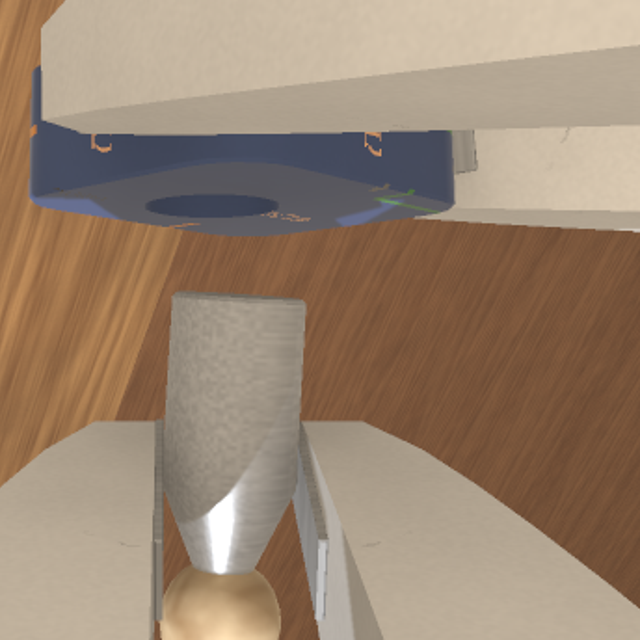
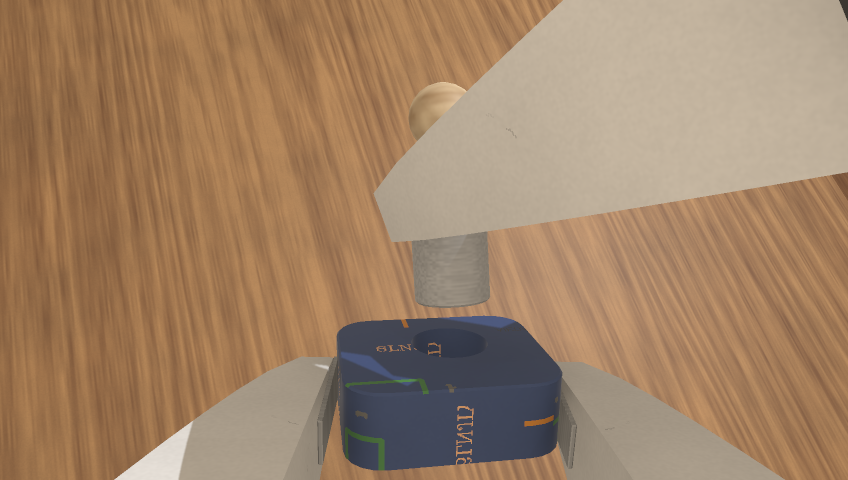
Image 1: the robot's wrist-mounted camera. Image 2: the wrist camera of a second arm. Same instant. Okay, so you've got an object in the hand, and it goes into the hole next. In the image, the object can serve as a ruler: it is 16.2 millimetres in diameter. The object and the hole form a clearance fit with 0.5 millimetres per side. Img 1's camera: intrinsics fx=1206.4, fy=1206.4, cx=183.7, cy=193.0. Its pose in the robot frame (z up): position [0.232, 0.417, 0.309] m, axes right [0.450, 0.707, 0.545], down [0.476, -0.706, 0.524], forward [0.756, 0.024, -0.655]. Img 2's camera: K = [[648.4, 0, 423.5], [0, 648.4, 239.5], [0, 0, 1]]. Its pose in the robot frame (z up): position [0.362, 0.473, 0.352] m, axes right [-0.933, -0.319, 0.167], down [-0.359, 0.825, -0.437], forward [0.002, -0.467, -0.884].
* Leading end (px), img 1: (239, 295)
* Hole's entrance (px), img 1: (212, 206)
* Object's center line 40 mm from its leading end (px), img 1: (219, 631)
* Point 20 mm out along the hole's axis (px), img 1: (212, 368)
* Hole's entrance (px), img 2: (449, 342)
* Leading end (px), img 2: (452, 300)
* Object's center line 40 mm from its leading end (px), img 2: (442, 111)
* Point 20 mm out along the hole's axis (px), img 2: (452, 256)
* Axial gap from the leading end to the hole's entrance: 11.3 mm
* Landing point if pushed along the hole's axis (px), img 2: (451, 349)
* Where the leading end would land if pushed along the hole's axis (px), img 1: (238, 203)

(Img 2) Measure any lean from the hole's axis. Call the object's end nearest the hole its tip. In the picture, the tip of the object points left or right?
right

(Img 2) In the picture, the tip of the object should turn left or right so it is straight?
left

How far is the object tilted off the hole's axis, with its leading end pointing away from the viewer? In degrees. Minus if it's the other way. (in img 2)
-7

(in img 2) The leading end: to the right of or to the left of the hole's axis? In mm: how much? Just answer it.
Right, 0.4 mm

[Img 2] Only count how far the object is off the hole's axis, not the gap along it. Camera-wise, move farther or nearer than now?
Farther

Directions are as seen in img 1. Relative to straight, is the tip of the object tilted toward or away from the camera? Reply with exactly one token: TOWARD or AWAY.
TOWARD

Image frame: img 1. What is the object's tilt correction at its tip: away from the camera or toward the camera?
The tip needs 7° away from the camera.

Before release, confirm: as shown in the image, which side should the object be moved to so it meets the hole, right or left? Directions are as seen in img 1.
Left

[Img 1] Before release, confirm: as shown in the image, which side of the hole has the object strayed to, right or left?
Right
